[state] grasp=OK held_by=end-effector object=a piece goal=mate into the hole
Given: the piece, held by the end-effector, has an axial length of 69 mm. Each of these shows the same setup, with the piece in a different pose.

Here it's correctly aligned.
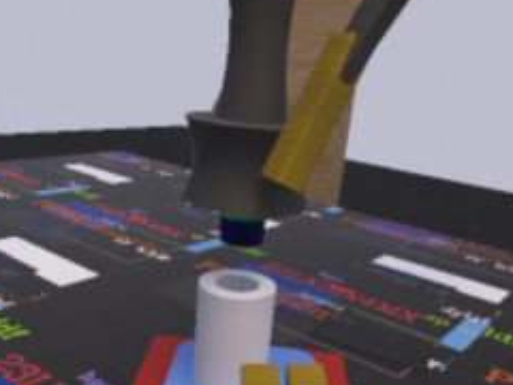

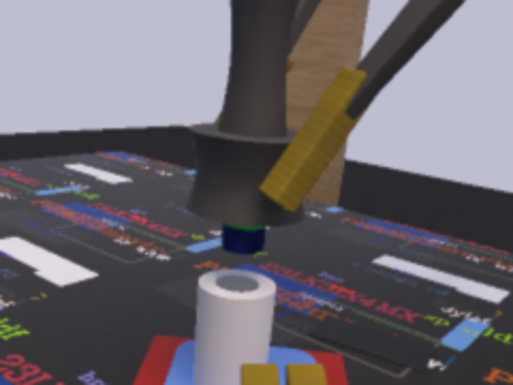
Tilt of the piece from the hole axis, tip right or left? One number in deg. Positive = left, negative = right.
0

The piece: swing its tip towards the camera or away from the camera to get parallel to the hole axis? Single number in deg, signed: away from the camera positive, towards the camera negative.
0

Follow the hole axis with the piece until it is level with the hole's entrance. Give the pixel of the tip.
(239, 277)
